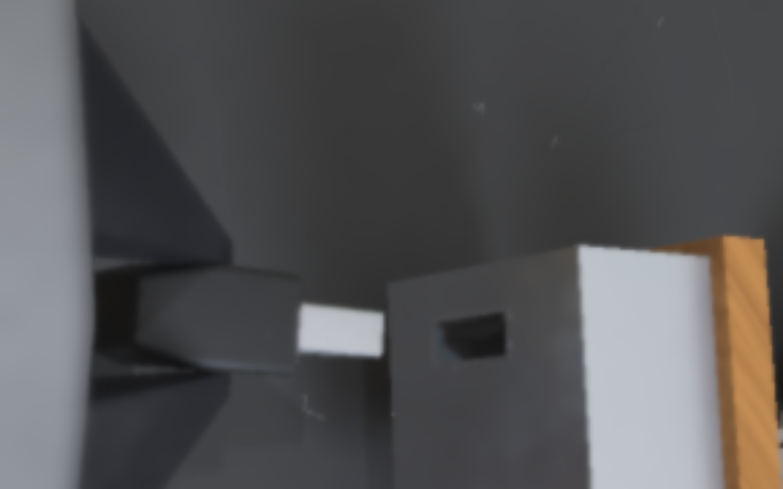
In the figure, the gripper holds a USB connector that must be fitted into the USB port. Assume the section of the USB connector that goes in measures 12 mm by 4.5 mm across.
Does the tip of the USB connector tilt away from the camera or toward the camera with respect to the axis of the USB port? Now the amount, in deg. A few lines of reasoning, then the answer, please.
If it were straight, the USB connector would be seen about 55° from end-on
It's seen about 47° from end-on
Its rear end leans 55 - 47 = 8° toward the camera, so its tip points away from the camera
Final answer: away, 8 degrees
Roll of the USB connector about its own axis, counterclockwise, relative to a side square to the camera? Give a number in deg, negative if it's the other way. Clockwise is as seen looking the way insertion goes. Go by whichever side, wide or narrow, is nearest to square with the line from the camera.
3
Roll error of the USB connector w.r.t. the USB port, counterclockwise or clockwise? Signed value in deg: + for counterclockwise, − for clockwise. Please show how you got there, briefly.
Across its tip, its midline runs from (342, 355) to (345, 312)
Matched to the USB port, that would run from (344, 354) to (343, 312)
So it's rolled about 6° clockwise
Final answer: -6
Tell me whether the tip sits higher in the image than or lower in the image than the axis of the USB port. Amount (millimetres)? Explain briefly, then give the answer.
Tip at (343, 333), USB port at (469, 338)
Gap along the axis ≈ 17.9 mm
Pushed straight in, it lands at (473, 337)
Its miss has a component of 0.7 px up in the image
Scale that way ≈ 8.9 px/mm
Offset = 0.7 / 8.9 = 0.1 mm
Final answer: higher, 0.1 mm
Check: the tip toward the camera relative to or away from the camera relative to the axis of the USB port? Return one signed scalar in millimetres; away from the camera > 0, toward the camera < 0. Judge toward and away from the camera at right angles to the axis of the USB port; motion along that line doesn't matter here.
-0.8
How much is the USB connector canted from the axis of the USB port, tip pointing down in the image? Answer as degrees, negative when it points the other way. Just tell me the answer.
3
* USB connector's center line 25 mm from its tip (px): (147, 313)
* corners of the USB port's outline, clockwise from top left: (433, 322), (504, 311), (506, 355), (435, 363)
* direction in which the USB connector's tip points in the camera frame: [0.72, 0.11, 0.68]
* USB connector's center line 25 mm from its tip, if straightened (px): (128, 326)
